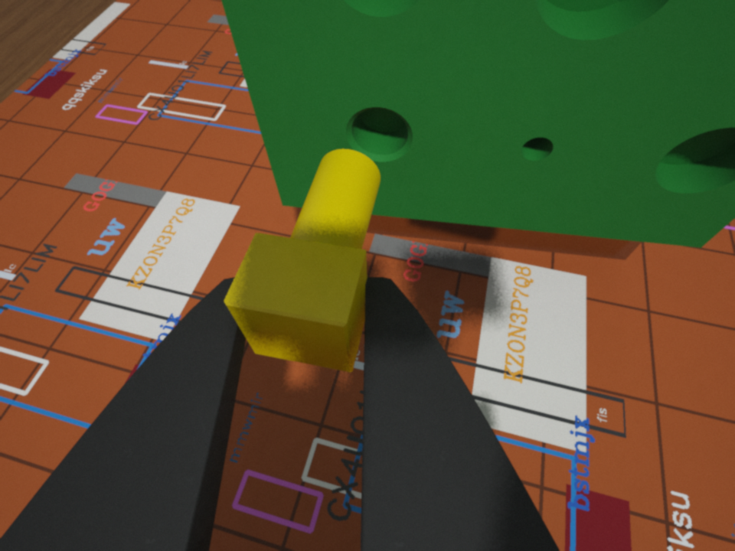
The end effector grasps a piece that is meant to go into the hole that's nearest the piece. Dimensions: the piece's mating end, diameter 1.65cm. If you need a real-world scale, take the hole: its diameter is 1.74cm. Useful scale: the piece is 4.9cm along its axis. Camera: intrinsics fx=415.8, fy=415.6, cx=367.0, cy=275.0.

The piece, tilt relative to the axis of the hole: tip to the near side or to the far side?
far side
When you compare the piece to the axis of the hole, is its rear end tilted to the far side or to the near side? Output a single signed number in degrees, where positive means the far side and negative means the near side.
-2
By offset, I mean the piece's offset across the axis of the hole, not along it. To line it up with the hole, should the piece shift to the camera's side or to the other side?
the other side
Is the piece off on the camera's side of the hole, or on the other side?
the camera's side
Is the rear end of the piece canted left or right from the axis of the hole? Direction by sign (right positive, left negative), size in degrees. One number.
-4
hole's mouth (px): [379, 136]
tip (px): [349, 174]
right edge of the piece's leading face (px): [379, 182]
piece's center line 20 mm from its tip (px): [330, 232]
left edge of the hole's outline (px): [351, 129]
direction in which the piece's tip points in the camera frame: [0.21, -0.81, 0.54]
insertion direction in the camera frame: [0.15, -0.85, 0.51]
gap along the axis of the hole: 22.7 mm
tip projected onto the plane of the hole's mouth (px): [363, 118]
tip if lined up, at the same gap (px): [368, 192]
